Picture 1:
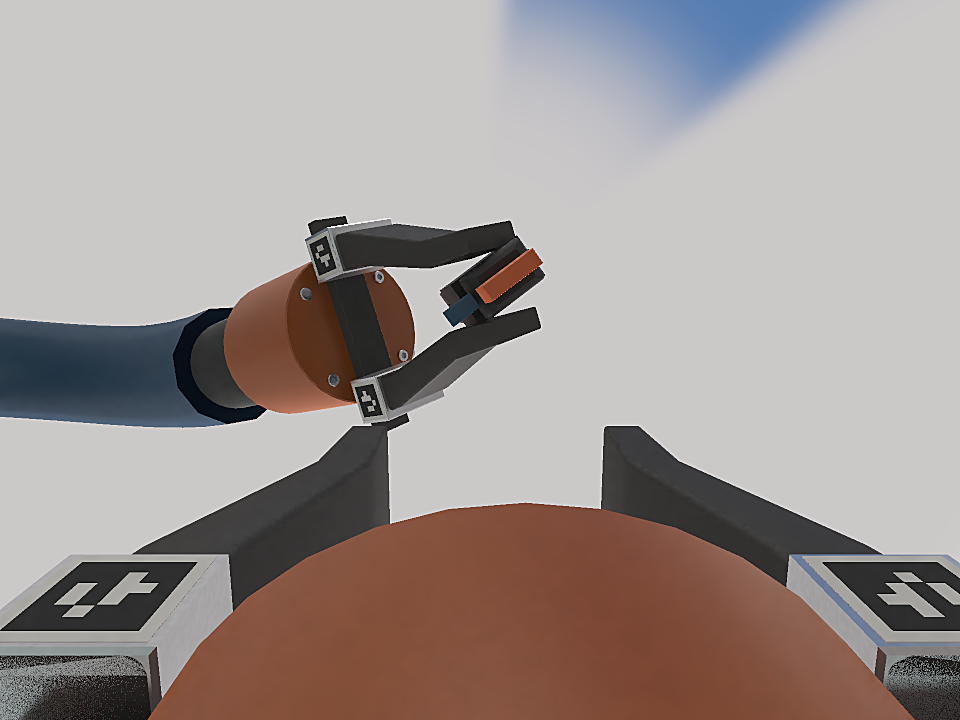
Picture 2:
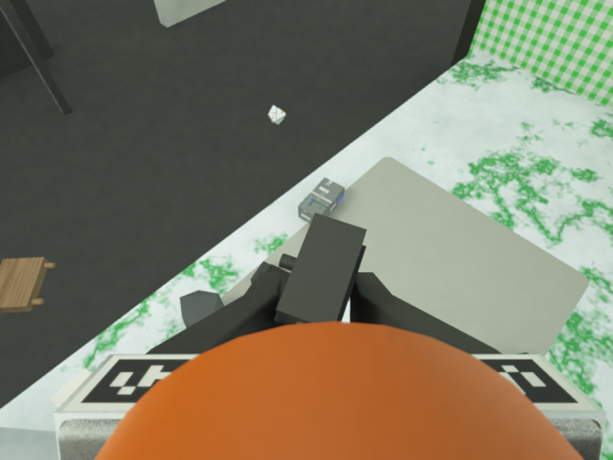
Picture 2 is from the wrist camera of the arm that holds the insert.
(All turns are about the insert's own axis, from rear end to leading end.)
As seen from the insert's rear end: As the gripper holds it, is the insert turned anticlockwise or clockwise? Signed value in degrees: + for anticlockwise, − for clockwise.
-20
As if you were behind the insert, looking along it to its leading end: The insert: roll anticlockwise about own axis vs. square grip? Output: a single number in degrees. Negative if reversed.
-20
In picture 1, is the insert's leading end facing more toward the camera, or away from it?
Toward
